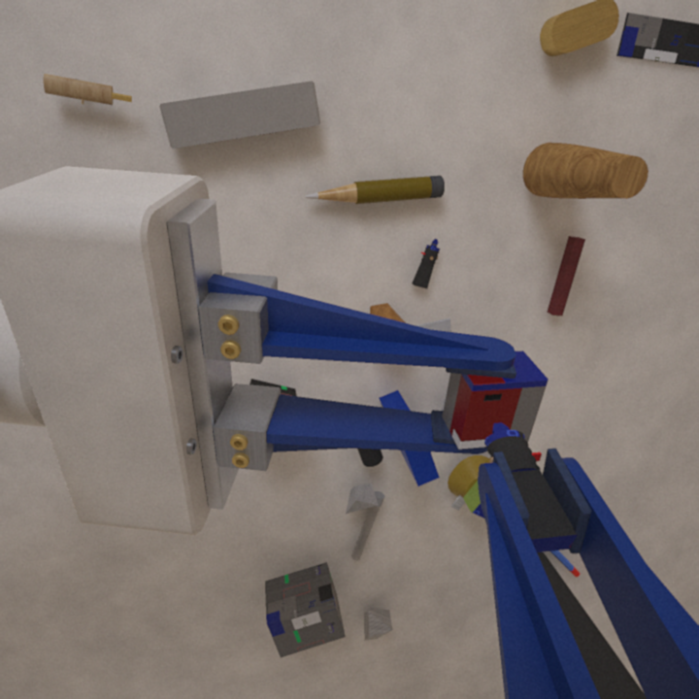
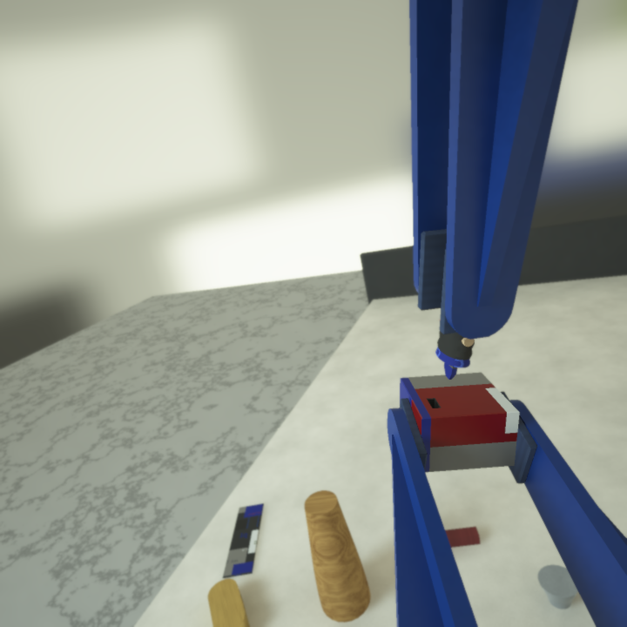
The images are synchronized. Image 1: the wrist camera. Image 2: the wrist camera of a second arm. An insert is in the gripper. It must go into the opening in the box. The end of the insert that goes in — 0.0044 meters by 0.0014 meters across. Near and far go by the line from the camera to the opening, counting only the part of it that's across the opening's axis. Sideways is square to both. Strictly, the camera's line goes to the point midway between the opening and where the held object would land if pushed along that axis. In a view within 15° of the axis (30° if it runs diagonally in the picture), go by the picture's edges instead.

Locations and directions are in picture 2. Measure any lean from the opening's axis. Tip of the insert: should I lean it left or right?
Right.
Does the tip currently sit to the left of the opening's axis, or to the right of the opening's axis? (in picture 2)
right
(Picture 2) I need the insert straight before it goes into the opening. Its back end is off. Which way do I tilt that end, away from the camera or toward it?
Away from the camera.
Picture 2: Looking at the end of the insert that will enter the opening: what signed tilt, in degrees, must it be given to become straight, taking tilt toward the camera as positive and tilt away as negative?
3°
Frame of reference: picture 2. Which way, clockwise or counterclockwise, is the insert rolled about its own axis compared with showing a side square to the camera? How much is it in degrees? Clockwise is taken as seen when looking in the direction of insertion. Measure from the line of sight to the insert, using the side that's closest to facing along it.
counterclockwise, 30°
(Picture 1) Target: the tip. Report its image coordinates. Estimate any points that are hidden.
(497, 423)
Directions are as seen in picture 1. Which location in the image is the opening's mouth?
(492, 397)
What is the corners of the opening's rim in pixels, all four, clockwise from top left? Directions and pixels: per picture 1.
(485, 395), (501, 394), (500, 399), (484, 400)
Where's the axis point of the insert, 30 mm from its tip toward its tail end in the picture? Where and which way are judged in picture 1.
(538, 518)
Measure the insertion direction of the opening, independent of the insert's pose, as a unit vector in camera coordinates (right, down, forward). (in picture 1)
[-0.17, -0.53, 0.83]
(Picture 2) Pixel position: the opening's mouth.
(433, 403)
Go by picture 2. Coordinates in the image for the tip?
(448, 377)
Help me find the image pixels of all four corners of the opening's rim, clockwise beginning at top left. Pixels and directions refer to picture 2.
(427, 398), (434, 398), (440, 407), (432, 408)
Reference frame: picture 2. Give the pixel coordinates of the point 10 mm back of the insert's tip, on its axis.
(455, 342)
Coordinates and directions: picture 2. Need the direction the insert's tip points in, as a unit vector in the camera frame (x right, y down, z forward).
[-0.06, 0.92, 0.38]
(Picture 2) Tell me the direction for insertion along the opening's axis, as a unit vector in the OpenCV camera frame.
[0.05, 0.95, 0.30]
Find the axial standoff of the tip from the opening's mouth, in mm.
7.9 mm
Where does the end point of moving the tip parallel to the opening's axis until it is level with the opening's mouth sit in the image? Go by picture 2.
(447, 404)
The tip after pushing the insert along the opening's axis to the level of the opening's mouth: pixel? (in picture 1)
(486, 406)
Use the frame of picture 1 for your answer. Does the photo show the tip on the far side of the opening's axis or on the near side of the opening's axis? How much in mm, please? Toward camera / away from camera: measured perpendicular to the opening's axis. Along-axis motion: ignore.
far side, 1.7 mm
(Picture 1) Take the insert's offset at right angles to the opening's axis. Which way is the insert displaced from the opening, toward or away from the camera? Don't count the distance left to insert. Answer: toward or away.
away
